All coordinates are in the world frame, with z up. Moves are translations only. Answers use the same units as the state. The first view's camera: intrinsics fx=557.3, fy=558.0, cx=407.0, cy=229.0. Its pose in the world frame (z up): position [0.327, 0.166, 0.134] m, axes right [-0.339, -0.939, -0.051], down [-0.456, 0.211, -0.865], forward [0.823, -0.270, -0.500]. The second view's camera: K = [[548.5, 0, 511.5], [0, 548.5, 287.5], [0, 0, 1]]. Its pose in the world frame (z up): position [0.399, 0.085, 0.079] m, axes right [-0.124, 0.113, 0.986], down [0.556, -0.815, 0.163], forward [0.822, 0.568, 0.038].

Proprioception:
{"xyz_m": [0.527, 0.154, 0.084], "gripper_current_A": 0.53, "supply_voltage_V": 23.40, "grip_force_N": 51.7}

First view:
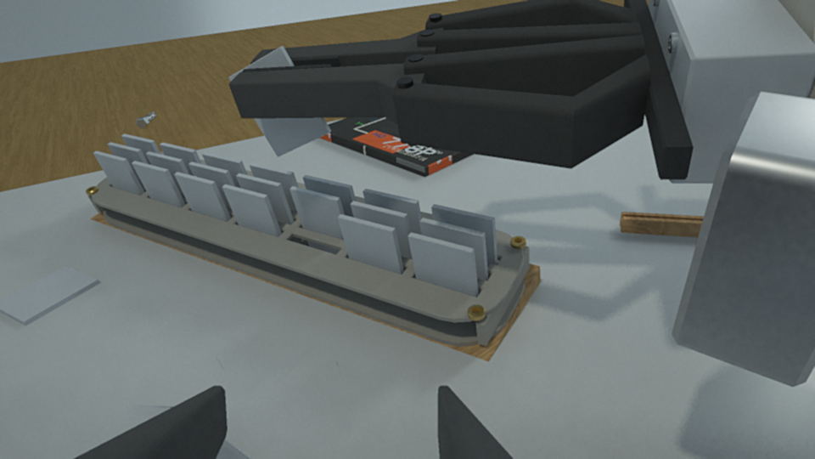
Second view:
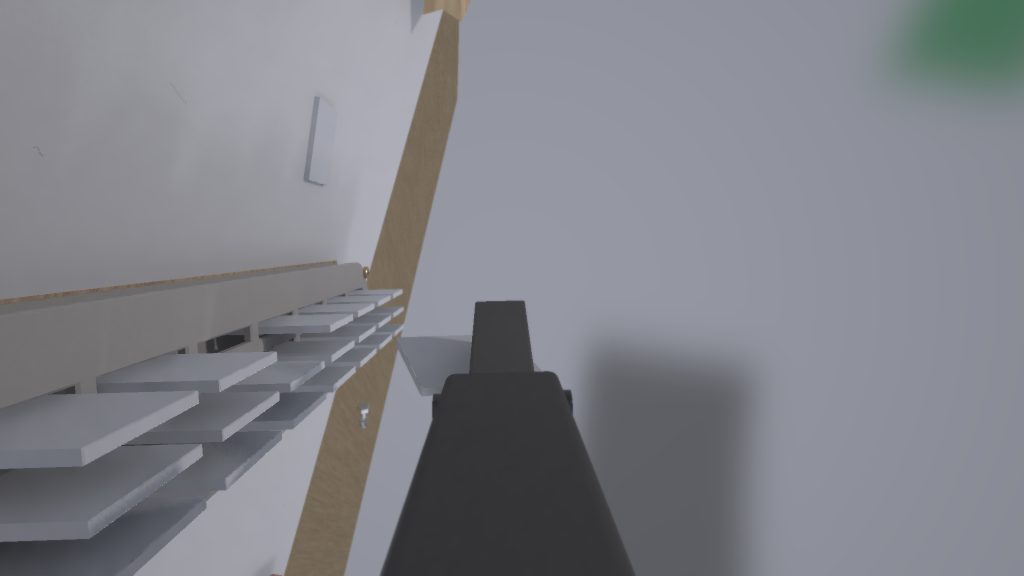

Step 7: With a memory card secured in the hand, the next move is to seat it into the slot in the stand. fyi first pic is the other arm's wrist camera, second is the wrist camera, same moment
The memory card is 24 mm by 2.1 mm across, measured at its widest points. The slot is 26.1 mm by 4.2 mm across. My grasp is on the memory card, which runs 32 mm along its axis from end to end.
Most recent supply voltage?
23.40 V

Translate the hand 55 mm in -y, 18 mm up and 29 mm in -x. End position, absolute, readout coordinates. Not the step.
[0.498, 0.099, 0.102]

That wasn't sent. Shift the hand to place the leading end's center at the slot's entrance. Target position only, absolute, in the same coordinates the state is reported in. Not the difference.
[0.534, 0.155, 0.039]
